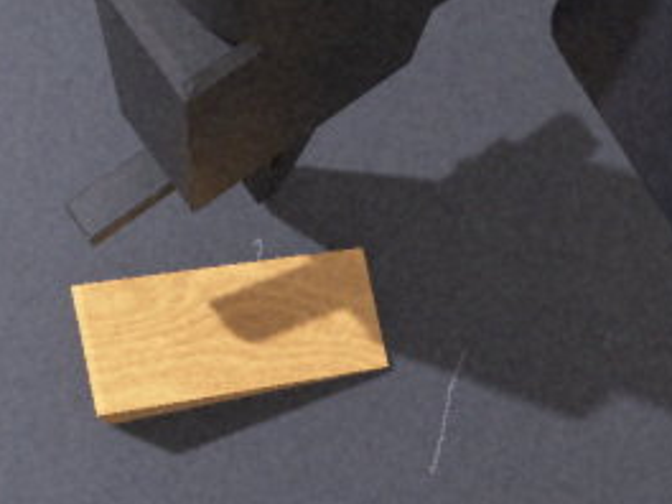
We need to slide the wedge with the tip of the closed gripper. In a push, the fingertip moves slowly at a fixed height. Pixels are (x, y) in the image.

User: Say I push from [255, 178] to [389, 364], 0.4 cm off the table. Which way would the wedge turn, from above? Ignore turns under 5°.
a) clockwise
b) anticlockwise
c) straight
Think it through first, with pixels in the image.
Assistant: In the image, it goes mostly down.
The center of mass is at [198, 339].
The push's line passes right of the center of mass.
Pushing down, right of the center of mass, turns it clockwise.
Answer: a
